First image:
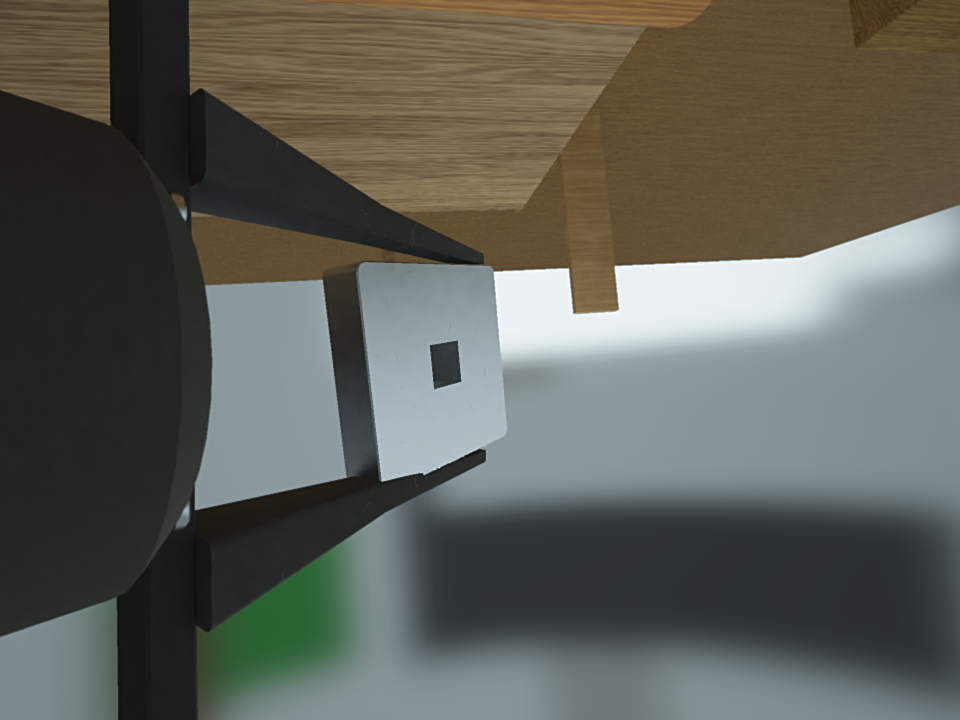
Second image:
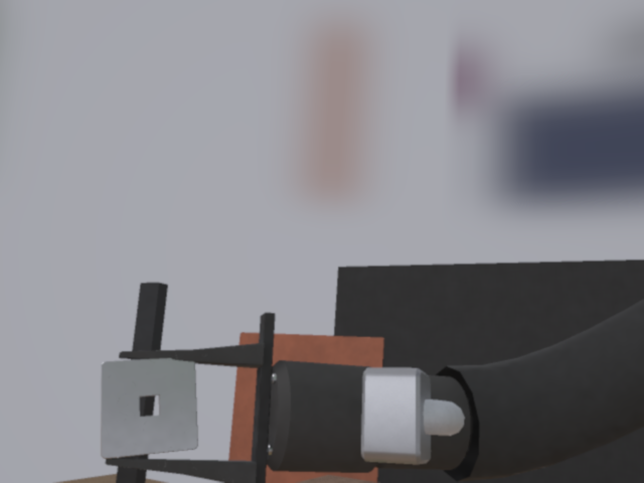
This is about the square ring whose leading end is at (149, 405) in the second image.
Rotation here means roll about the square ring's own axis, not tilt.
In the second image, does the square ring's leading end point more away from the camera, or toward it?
Toward

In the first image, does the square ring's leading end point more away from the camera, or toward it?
Toward

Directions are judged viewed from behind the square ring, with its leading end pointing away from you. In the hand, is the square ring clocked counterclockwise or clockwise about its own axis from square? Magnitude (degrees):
Clockwise, 7°

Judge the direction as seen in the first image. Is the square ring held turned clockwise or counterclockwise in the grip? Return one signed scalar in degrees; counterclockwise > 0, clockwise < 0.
7

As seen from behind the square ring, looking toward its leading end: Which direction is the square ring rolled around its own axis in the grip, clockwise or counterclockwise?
Clockwise
